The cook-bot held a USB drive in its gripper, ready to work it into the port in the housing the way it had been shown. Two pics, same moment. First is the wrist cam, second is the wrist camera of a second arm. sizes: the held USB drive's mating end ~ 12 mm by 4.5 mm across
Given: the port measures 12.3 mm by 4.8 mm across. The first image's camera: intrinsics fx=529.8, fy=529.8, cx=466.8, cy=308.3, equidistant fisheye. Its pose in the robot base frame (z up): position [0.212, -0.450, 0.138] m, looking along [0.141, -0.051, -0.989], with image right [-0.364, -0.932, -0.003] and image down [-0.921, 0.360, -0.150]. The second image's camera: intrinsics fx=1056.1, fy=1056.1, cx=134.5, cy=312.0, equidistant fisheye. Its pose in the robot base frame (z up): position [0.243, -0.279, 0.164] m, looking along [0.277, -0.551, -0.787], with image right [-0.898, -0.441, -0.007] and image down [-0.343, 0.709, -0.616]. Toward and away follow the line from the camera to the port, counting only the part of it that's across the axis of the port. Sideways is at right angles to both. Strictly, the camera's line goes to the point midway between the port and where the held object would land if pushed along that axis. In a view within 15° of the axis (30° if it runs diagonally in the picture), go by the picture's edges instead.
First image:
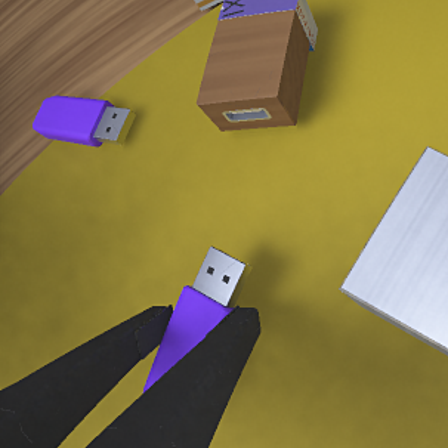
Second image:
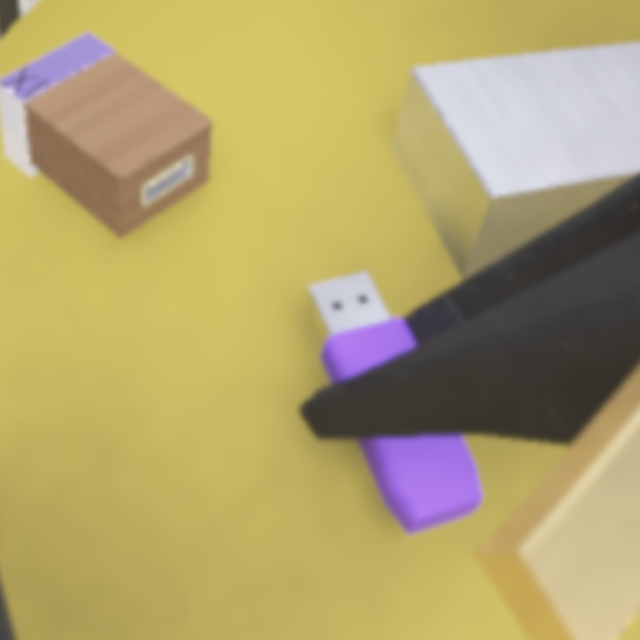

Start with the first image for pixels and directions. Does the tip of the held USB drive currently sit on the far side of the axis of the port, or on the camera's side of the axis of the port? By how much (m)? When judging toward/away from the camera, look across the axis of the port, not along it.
camera's side, 0.0036 m
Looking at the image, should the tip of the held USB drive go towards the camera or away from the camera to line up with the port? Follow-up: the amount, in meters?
away, 0.0036 m
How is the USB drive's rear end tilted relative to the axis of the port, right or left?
left
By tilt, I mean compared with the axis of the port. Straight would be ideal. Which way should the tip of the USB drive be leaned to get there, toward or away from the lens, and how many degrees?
Away from the lens, 16°
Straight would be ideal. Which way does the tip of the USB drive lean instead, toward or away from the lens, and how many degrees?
Toward the lens, 16°
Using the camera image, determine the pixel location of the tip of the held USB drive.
x=231, y=256
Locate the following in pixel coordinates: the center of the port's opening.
x=246, y=115
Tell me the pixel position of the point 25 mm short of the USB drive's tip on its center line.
x=193, y=343
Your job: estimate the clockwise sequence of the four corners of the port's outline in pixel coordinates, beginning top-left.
x=224, y=113, x=263, y=109, x=269, y=117, x=231, y=120
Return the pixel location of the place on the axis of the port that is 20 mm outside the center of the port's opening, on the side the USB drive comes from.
x=235, y=179
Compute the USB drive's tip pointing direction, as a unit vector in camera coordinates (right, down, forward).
[0.43, -0.90, 0.05]
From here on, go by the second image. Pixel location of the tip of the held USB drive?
x=335, y=284
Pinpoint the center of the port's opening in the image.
x=167, y=180
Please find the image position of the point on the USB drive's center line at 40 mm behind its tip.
x=424, y=472
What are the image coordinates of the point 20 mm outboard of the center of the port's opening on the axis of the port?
x=237, y=234
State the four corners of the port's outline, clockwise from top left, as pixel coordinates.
x=145, y=186, x=189, y=157, x=189, y=174, x=145, y=202
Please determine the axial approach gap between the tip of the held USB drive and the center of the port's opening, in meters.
0.0424 m
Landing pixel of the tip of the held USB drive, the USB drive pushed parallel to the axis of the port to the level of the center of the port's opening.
x=178, y=164
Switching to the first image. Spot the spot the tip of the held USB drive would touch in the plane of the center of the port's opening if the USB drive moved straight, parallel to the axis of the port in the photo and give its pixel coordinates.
x=253, y=110
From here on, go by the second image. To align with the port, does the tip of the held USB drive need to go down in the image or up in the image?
down
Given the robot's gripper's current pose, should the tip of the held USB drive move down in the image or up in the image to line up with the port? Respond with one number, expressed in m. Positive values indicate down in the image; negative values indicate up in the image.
0.0039
